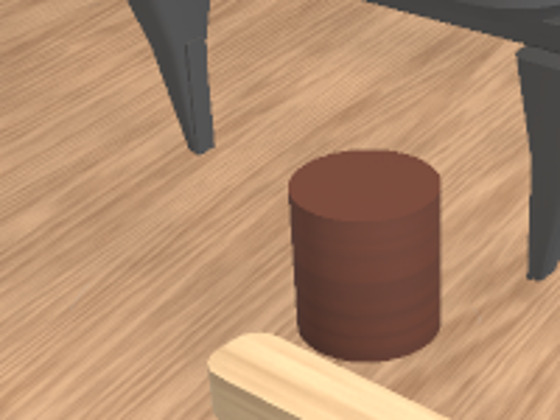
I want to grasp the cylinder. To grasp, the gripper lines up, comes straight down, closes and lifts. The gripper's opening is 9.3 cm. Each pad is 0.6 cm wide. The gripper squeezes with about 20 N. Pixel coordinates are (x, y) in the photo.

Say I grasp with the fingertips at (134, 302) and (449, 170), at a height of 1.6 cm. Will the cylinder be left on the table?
Yes
